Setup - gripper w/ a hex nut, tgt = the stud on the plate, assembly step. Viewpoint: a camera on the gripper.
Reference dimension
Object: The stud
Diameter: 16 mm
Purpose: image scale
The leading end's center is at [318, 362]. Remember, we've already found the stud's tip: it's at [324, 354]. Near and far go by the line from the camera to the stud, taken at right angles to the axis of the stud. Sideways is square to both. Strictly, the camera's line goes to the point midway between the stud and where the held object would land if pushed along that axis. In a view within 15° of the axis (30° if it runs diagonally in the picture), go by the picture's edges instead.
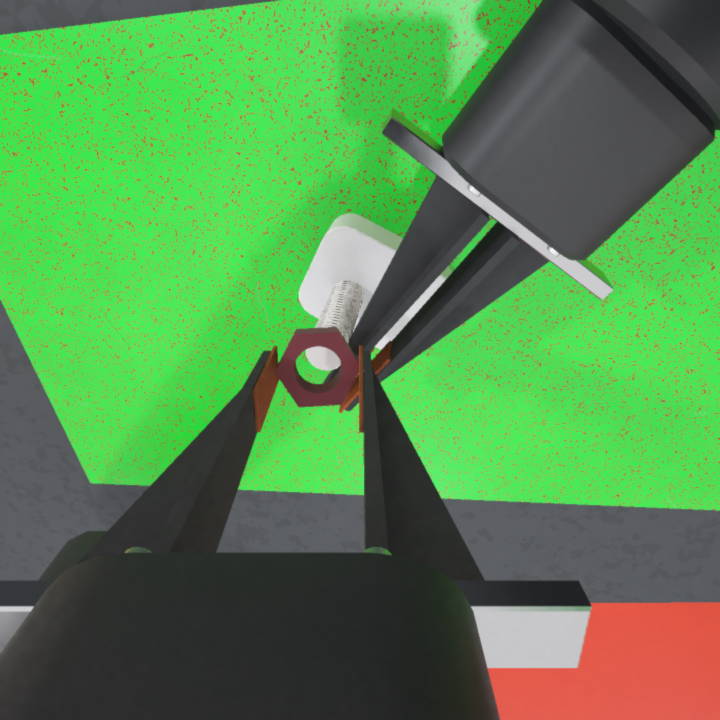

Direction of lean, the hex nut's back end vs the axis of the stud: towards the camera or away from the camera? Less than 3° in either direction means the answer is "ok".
Towards
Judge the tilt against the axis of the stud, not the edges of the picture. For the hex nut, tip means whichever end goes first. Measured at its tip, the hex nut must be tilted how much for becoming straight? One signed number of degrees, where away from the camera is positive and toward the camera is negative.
-23.5°
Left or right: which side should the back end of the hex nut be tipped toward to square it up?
Left
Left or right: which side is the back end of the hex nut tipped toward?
Right
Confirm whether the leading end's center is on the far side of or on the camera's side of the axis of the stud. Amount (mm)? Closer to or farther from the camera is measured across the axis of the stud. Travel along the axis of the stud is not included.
5 mm to the camera's side
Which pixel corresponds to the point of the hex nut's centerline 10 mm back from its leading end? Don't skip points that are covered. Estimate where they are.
[318, 368]
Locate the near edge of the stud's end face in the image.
[330, 340]
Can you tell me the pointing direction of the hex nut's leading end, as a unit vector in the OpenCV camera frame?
[-0.08, -0.20, 0.98]
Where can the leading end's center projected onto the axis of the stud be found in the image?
[317, 373]
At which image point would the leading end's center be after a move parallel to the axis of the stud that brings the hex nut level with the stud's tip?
[326, 343]
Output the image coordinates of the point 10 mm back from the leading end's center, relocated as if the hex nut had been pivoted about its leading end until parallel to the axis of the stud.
[312, 377]
